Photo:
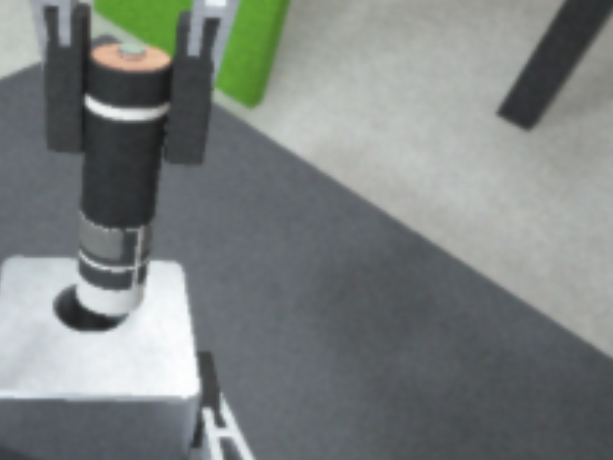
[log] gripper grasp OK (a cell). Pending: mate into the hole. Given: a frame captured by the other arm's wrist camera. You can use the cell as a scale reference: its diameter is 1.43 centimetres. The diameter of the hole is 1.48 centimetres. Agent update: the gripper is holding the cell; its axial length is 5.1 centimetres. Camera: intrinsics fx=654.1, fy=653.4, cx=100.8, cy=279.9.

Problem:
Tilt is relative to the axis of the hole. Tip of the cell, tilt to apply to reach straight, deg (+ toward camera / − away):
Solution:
-3°
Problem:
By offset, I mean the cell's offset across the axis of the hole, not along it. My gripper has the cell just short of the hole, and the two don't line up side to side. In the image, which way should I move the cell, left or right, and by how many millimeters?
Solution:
Left, 3.9 mm
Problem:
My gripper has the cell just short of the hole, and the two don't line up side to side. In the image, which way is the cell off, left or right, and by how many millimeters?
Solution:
Right, 3.9 mm
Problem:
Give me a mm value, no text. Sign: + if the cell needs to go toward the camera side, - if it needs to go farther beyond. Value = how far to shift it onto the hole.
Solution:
1.9
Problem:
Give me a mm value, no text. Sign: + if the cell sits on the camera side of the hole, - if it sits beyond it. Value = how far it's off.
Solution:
-1.9
